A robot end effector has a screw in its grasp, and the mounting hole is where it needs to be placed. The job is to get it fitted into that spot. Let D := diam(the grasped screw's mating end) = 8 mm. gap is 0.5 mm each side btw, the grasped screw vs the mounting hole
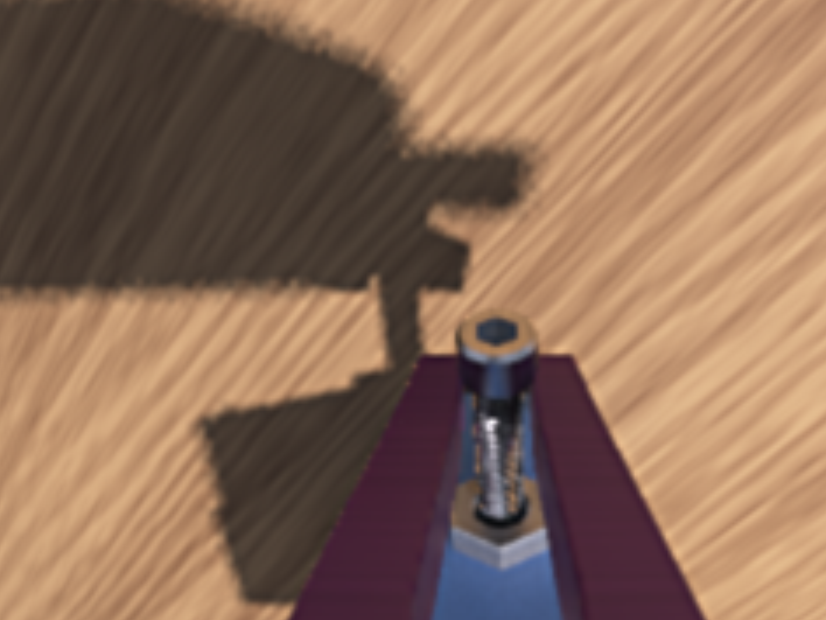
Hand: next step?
Move the screw 0.9 mm toward the viewer. Then slide it straight in.
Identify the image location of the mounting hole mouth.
(501, 506)
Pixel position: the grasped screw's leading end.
(500, 501)
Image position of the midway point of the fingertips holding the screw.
(496, 386)
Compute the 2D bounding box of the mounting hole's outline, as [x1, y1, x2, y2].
[475, 487, 526, 525]
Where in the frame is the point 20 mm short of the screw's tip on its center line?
(498, 419)
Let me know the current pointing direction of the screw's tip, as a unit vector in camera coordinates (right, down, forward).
[0.02, 0.73, 0.68]
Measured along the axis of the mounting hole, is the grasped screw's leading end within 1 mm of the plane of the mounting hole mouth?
yes
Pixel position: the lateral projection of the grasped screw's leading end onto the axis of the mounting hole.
(501, 505)
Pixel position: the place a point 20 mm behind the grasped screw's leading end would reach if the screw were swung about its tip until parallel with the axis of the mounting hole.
(500, 417)
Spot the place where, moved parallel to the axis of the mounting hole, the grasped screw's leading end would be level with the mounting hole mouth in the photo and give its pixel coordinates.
(500, 502)
